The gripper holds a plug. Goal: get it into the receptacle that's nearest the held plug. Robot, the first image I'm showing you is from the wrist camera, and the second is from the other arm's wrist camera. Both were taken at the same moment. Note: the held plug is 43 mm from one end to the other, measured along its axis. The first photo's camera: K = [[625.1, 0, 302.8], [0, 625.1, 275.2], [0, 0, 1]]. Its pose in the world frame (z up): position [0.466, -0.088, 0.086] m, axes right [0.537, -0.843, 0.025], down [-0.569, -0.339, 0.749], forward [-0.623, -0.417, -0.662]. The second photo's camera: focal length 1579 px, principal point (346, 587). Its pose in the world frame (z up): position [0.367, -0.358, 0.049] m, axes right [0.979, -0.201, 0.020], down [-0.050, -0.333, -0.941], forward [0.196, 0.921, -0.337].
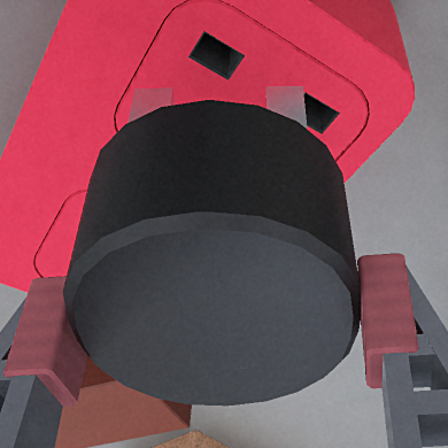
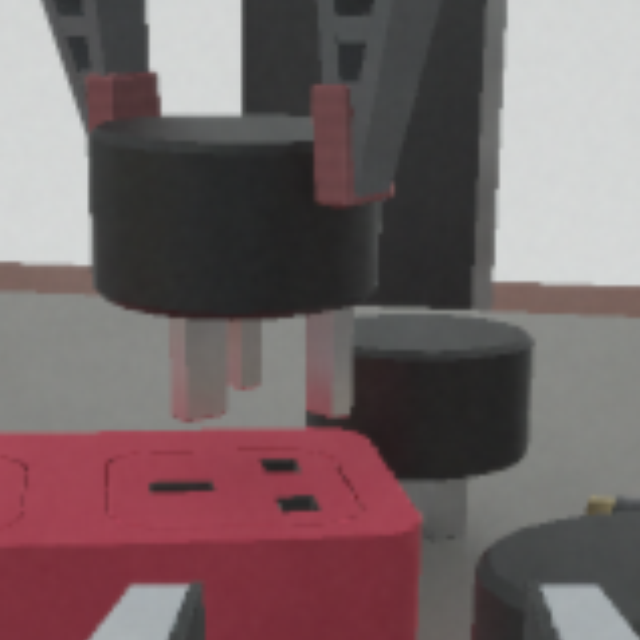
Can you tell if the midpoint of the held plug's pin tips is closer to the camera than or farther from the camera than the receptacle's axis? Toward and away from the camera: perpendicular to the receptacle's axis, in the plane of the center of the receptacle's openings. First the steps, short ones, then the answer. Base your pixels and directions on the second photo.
The second photo: tip at (236, 409), receptacle at (229, 485)
The first photo: tip at (224, 140), receptacle at (241, 121)
Let g be the gap along the axis, d the offset away from the second photo's camera, and s the offset to the right in the second photo
s ≈ 1.3 mm
In the second photo it looks 12.1 mm out along the axis: 0.96 g + 0.28 d = 12.1
In the first photo it looks -2.9 mm across the axis (right is positive): -0.84 d + 0.54 s = -2.9
Solving: g = 11.4 mm, d = 4.3 mm
=> Farther

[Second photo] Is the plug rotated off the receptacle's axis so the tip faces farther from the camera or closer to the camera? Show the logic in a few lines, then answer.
If it were straight, the plug would be seen about 77° from end-on
It's seen about 74° from end-on
Its tail end leans 77 - 74 = 3° closer to the camera, so its tip points farther from the camera
=> Farther

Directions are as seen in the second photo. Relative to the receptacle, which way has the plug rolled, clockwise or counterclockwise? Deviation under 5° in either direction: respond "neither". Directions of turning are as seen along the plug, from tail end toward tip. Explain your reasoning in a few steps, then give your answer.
Across its tip, its midline runs from (178, 421) to (291, 397)
Matched to the receptacle, that would run from (163, 410) to (308, 407)
So it's rolled about 34° counterclockwise
=> Counterclockwise
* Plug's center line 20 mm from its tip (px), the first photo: (222, 216)
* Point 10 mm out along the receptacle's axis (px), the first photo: (239, 152)
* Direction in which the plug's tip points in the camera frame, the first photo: [-0.06, -0.76, 0.64]
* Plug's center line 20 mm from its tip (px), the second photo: (236, 282)
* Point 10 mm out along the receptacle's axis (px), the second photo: (228, 423)
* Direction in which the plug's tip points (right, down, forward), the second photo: [-0.03, 0.93, 0.38]
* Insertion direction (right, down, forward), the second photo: [-0.02, 0.94, 0.34]
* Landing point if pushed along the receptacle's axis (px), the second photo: (237, 478)
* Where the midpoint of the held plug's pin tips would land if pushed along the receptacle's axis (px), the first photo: (228, 105)
